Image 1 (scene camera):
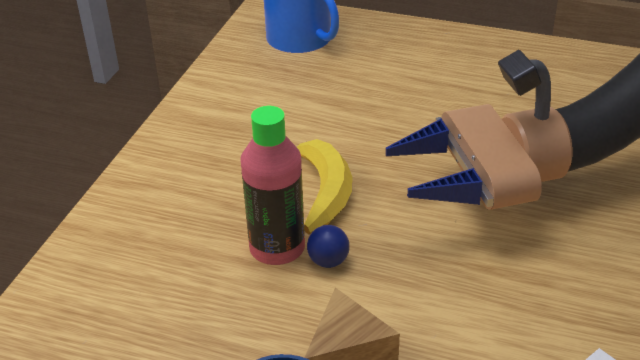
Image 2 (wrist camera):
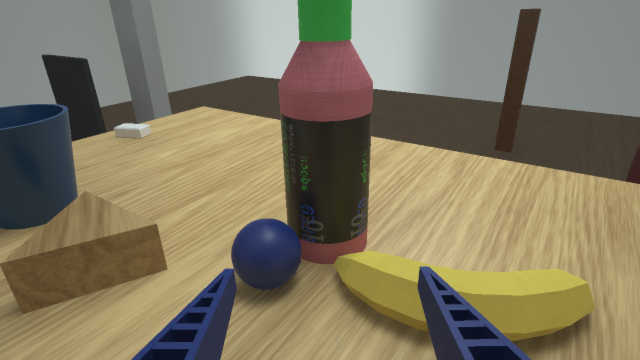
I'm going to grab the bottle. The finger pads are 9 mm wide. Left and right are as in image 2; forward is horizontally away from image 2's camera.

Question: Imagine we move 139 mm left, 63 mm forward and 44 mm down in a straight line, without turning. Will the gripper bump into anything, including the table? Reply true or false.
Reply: true
